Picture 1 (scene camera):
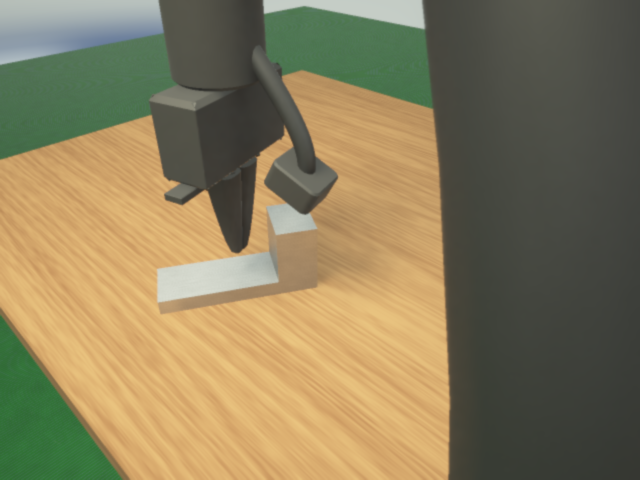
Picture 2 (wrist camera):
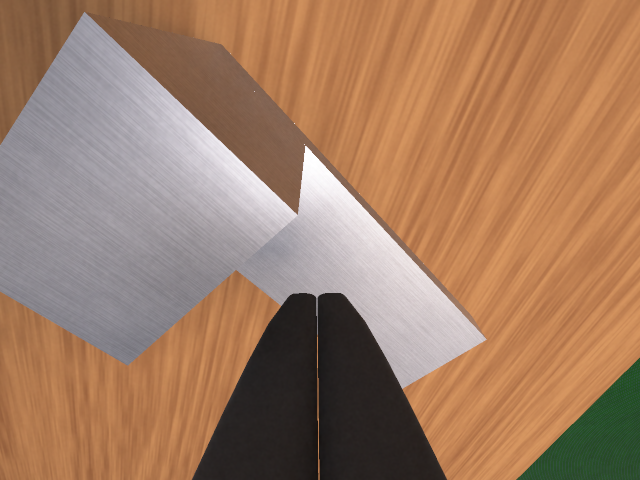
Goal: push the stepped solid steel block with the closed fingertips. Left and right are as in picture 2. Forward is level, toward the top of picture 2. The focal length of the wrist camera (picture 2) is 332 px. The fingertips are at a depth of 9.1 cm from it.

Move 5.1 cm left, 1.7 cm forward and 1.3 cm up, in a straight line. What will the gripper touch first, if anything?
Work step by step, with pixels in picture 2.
Path of the gripper's tip: (316, 303) to (80, 284)
Height above the table: 3.9 cm to 5.3 cm
After 2.1 cm, a finger hits the stepped solid steel block at (155, 338).
Answer: The stepped solid steel block

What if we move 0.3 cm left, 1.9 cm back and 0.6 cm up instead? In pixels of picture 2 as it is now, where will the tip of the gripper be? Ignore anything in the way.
(305, 370)
